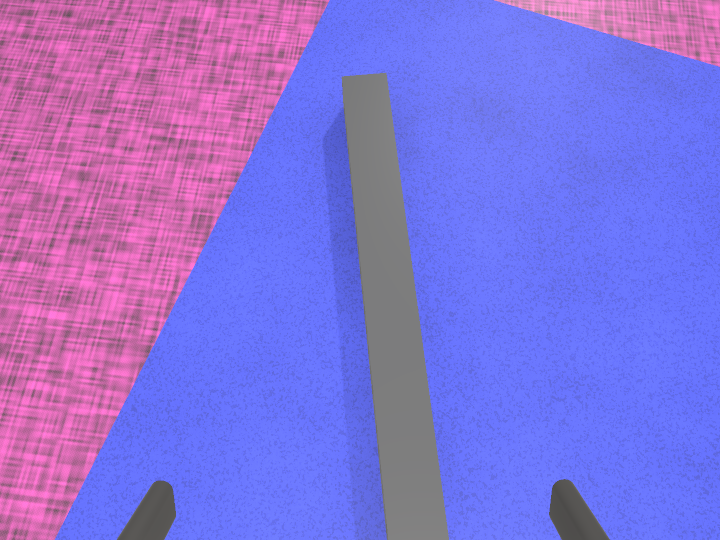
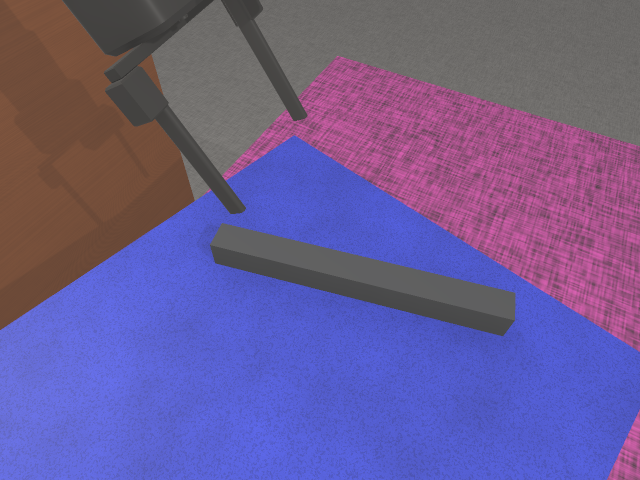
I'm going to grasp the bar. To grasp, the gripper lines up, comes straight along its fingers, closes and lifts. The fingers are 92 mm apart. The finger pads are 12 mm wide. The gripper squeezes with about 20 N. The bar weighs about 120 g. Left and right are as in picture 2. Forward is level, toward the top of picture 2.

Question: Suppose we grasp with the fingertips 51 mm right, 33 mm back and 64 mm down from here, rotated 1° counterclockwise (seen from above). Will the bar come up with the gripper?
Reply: No

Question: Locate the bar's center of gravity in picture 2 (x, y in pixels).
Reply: (356, 277)
